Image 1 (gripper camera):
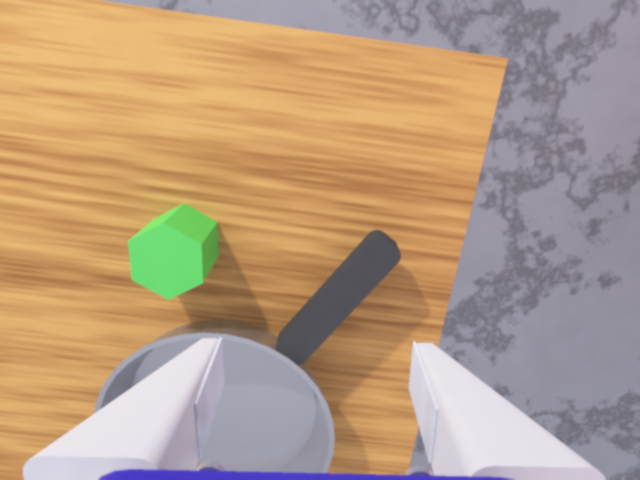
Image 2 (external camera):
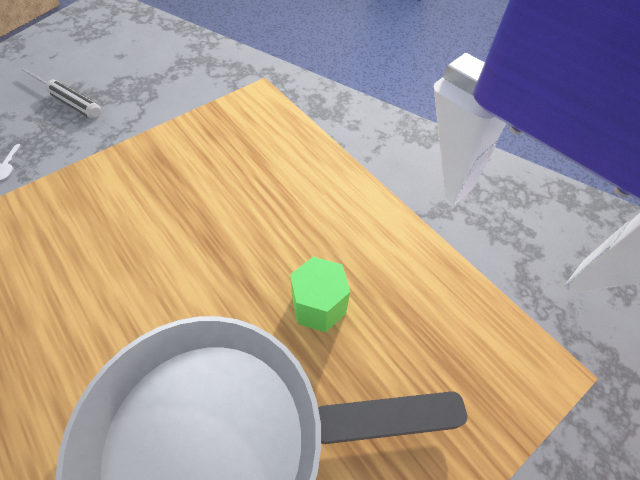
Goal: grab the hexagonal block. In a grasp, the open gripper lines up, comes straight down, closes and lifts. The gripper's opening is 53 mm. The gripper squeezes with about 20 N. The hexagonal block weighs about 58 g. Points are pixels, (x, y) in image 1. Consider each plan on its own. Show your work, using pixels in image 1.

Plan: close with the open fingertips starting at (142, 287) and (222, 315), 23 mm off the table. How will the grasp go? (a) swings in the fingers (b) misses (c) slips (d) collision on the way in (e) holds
Way in: a finger hits the pan at (215, 334).
Answer: d

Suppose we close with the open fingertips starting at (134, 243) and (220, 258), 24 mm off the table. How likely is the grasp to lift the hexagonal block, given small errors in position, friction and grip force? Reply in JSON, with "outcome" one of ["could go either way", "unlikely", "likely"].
Way in: clear.
The fingers overlap it by 19 mm from their tips.
Width at the pads: 43 mm
Once gripped, the pads press on it about 5° from head-on.
Weight: about 58 g
Center of mass: (176, 249), 0 mm horizontally from the middle of where it's gripped
The pads can hold that.
Answer: {"outcome": "likely"}

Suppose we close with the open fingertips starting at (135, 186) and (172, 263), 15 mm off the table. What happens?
Way in: a finger hits the hexagonal block at (169, 277).
Answer: A finger hits the hexagonal block on the way in.

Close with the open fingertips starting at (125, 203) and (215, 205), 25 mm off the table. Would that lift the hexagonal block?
Way in: clear.
The fingers overlap it by 19 mm from their tips.
They only catch its edge, so the first finger pushes it aside.
Answer: No

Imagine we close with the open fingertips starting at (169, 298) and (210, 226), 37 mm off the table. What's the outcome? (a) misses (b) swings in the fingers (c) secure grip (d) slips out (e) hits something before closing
Way in: clear.
The fingers overlap it by 6 mm from their tips.
Width at the pads: 41 mm
Once gripped, the pads press on it head-on.
Weight: about 58 g
Center of mass: (176, 249), 12 mm horizontally from the middle of where it's gripped
The pads can hold that.
Answer: c

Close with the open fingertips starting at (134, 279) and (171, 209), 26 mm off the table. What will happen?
Way in: clear.
The fingers overlap it by 17 mm from their tips.
Width at the pads: 40 mm
Once gripped, the pads press on it head-on.
Weight: about 58 g
Center of mass: (176, 249), 14 mm horizontally from the middle of where it's gripped
The pads can hold that.
Answer: It's held firmly, and lifts cleanly.

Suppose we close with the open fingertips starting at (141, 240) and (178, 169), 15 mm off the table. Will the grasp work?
Way in: a finger hits the hexagonal block at (129, 260).
Answer: No.

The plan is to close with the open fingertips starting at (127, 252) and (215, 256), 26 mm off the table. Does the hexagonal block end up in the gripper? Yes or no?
Way in: clear.
The fingers overlap it by 17 mm from their tips.
Width at the pads: 41 mm
Once gripped, the pads press on it head-on.
Weight: about 58 g
Center of mass: (176, 249), 2 mm horizontally from the middle of where it's gripped
The pads can hold that.
Answer: Yes
